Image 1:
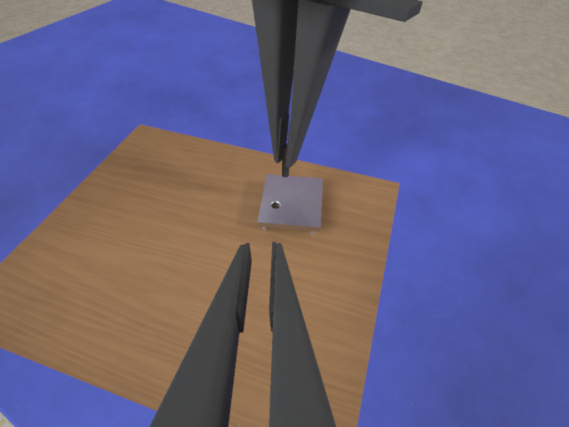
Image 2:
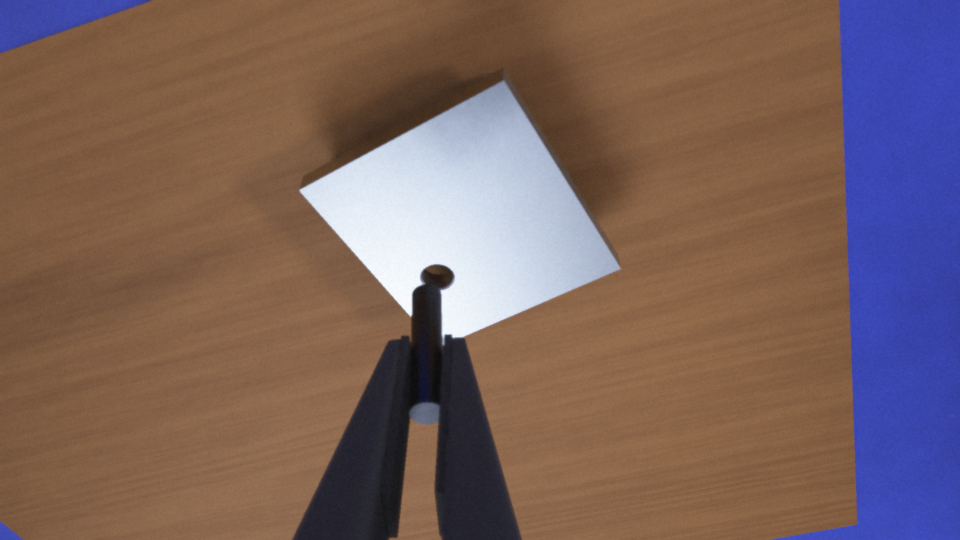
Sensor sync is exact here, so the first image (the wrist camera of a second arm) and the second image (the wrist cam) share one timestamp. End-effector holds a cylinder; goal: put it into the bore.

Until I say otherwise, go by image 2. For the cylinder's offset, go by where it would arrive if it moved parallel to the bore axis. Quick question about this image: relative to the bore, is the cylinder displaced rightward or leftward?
It's displaced leftward.
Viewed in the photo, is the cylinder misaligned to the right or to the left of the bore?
Left
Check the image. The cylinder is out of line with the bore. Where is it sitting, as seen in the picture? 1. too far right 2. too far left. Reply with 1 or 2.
2
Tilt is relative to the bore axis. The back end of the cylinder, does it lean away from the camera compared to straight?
Yes
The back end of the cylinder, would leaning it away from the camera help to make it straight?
No
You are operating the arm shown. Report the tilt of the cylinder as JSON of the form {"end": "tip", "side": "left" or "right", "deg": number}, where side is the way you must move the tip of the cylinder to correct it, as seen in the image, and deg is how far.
{"end": "tip", "side": "right", "deg": 2}
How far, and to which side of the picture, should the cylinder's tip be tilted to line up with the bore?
2° to the right
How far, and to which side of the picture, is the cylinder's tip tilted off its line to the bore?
2° to the left
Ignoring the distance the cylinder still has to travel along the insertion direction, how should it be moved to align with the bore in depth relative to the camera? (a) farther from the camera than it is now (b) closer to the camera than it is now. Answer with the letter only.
a
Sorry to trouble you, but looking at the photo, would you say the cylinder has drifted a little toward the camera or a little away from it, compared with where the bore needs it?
toward
